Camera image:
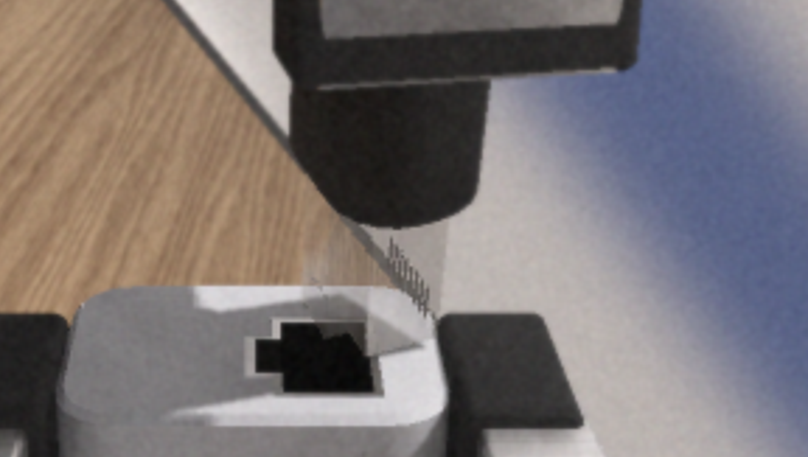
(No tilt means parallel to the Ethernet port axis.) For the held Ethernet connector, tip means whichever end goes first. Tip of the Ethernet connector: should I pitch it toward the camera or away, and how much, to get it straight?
Toward, 15°

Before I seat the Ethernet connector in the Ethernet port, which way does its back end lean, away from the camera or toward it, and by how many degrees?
Toward the camera, by 15 degrees.

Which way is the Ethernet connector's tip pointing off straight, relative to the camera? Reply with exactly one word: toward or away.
away

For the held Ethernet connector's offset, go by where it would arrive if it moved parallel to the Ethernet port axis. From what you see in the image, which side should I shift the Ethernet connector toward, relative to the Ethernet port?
The left

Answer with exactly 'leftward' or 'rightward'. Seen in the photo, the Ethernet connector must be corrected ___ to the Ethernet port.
leftward

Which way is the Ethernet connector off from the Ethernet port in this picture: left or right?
right

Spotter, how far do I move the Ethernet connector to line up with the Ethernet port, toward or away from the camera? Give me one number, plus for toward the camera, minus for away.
+6 mm

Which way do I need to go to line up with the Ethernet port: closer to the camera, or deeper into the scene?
Closer to the camera.

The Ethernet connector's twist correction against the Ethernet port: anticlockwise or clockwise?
The twist correction is clockwise.
